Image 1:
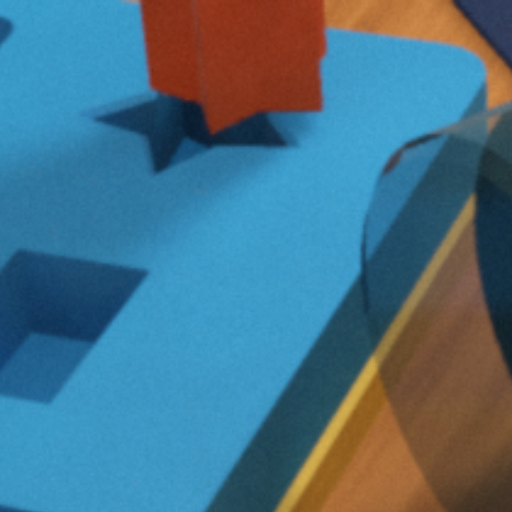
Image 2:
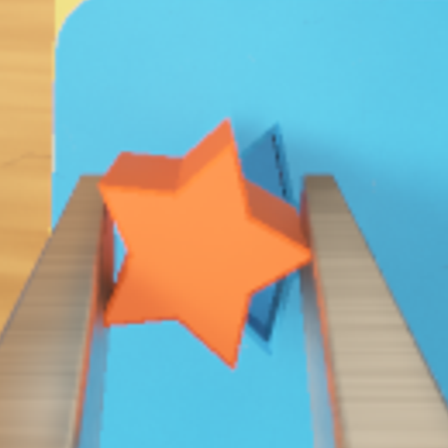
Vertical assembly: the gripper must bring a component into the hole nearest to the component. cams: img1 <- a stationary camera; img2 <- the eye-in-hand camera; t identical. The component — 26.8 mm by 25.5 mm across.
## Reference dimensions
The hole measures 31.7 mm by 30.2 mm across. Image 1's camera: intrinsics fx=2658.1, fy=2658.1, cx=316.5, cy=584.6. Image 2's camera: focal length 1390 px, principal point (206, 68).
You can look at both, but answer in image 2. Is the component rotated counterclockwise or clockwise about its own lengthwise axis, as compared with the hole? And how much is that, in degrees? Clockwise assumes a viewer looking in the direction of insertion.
1° counterclockwise

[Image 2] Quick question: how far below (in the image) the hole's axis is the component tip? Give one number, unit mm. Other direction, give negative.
-4.9

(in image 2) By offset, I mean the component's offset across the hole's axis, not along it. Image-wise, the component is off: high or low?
High
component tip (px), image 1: (247, 88)
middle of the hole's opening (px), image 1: (201, 110)
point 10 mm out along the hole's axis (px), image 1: (195, 48)
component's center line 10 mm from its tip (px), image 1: (241, 26)
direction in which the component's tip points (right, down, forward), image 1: [0.06, 0.76, 0.64]
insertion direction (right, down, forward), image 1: [0.06, 0.76, 0.64]
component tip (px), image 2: (198, 207)
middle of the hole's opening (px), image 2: (237, 239)
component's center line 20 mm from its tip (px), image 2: (198, 225)
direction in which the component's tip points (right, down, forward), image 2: [0.00, -0.03, 1.00]
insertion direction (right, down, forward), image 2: [0.00, -0.03, 1.00]
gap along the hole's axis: 1.2 mm
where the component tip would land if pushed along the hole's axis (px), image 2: (198, 206)
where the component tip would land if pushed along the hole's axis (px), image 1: (247, 95)
